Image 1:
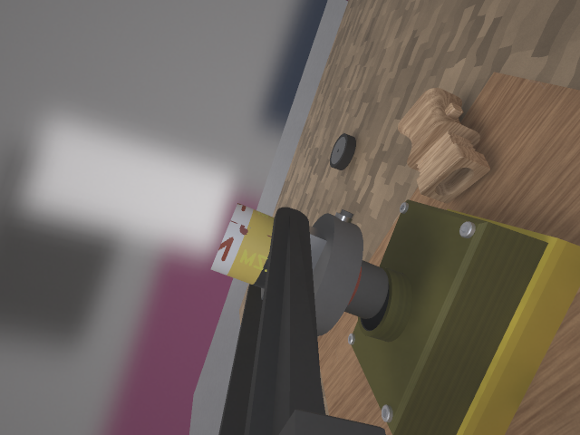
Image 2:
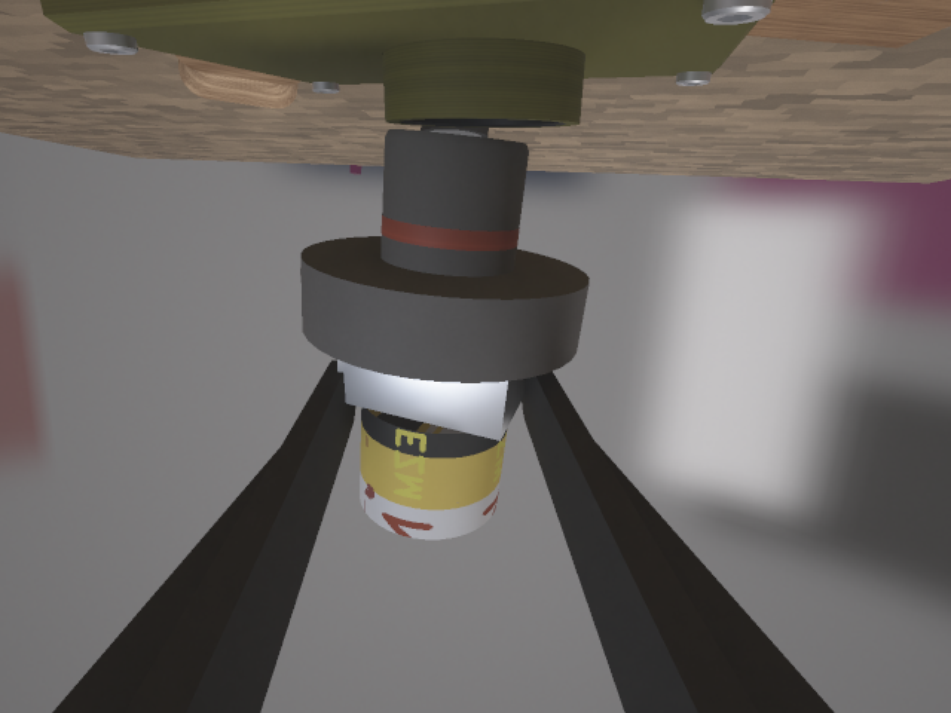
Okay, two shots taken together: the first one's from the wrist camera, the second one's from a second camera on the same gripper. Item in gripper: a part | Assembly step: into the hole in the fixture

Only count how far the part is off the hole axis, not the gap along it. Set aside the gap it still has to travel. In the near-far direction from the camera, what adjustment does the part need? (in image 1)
Move it farther from the camera.

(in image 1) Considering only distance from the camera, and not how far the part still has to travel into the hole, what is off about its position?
It is too close to the camera

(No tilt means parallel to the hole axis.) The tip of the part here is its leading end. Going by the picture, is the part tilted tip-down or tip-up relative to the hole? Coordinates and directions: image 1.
tip-down

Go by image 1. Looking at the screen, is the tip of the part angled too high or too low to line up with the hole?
Too low

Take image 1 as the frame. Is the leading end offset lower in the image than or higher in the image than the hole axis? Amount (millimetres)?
3 mm higher

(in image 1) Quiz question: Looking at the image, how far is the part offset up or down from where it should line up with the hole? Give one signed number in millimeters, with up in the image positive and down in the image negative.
+3 mm

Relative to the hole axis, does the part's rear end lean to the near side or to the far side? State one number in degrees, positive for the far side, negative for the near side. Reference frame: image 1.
-3
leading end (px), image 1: (373, 293)
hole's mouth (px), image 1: (373, 300)
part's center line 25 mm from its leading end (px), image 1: (330, 276)
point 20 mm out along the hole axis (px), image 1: (338, 289)
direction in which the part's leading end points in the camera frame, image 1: [0.91, 0.37, 0.16]
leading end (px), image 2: (458, 136)
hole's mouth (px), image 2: (482, 123)
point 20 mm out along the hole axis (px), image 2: (480, 231)
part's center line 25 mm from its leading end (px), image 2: (447, 267)
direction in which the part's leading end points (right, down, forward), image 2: [0.10, -0.93, -0.36]
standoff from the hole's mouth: 2 mm
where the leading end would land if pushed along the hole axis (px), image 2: (458, 123)
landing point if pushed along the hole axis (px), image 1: (377, 294)

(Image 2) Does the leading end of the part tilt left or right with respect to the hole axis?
right

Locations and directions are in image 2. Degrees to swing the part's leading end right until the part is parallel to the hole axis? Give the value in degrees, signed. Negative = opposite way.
-5
